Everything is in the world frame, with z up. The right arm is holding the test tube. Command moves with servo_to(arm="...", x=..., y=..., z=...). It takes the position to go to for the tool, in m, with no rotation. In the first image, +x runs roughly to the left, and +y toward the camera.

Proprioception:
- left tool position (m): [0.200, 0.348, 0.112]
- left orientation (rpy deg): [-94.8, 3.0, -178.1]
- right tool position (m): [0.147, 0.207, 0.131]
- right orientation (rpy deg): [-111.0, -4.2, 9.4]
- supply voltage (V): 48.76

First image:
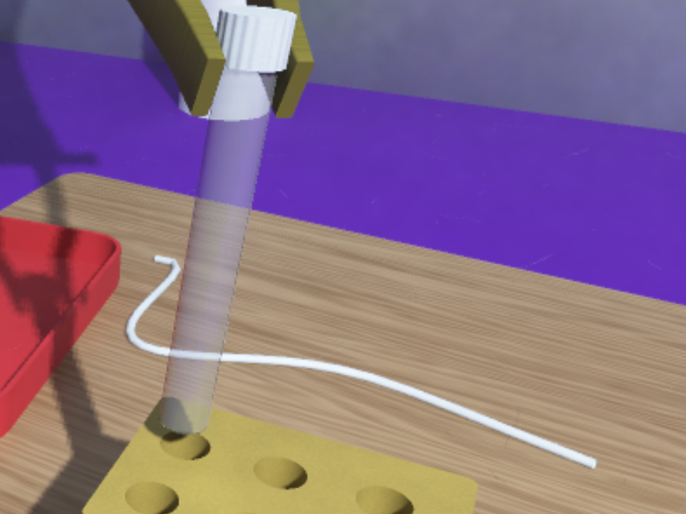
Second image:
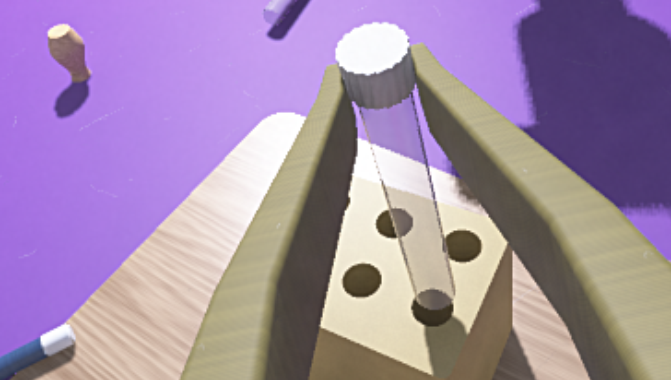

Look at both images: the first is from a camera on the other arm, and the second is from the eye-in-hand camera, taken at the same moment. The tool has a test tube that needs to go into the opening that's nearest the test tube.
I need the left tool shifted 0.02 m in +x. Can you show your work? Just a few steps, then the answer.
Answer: Now at [0.200, 0.348, 0.112]
Move by [0.020, 0.000, 0.000]
x: 0.200 + 0.020 = 0.220
y: 0.348 + 0.000 = 0.348
z: 0.112 + 0.000 = 0.112
So: servo_to(arm="left", x=0.220, y=0.348, z=0.112)
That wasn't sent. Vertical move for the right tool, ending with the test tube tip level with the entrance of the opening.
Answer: servo_to(arm="right", x=0.147, y=0.207, z=0.123)
